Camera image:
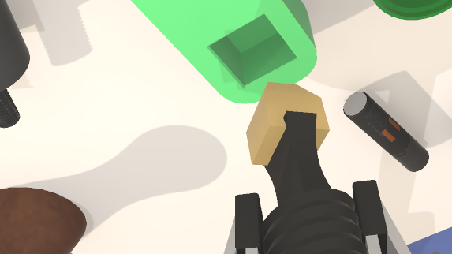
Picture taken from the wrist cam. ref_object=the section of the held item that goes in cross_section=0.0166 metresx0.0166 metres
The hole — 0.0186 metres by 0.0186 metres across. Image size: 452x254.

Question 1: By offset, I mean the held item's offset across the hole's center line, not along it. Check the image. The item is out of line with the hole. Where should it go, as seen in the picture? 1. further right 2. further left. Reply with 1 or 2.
2
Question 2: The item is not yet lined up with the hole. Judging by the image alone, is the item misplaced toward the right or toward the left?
Toward the right
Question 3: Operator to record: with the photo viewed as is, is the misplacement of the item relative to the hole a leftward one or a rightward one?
Rightward
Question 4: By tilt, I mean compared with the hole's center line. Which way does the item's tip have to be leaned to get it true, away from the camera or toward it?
Away
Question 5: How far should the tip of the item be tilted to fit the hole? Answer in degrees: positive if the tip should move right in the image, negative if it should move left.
+3°
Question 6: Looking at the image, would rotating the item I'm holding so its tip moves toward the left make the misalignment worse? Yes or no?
Yes
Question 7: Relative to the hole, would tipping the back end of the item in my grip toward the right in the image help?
No
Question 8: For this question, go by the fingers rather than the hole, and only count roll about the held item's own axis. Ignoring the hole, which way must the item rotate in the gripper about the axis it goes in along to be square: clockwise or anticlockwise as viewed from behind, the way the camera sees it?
anticlockwise
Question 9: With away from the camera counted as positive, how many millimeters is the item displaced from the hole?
5.7 mm
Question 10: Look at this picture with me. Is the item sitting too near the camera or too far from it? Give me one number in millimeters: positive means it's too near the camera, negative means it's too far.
-5.7 mm
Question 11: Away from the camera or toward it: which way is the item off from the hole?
away
